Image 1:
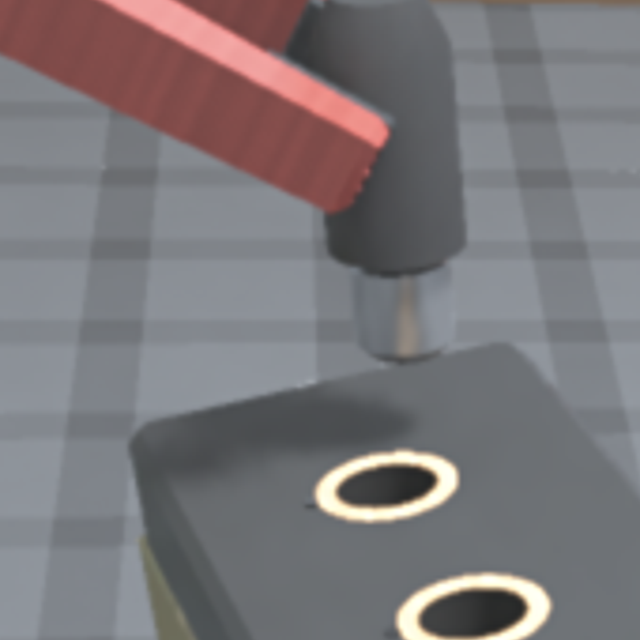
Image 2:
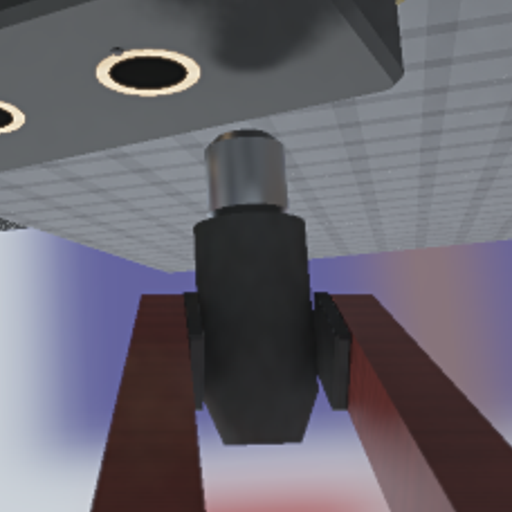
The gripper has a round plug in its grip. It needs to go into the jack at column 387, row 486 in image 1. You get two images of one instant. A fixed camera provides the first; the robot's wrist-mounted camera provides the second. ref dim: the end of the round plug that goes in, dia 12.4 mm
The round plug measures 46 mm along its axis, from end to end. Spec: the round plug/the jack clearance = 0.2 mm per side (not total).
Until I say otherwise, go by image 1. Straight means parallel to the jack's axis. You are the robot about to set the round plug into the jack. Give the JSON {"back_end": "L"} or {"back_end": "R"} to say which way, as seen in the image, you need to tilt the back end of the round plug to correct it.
{"back_end": "L"}
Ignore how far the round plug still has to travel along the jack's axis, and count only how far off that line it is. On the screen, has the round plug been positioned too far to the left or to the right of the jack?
It has been positioned too far to the right.
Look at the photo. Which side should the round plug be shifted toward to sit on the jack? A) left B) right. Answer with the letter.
A
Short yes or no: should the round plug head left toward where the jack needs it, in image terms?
Yes
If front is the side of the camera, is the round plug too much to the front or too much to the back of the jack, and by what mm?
Too much to the back, 14.1 mm.
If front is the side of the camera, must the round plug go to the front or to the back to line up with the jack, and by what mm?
To the front, 14.1 mm.
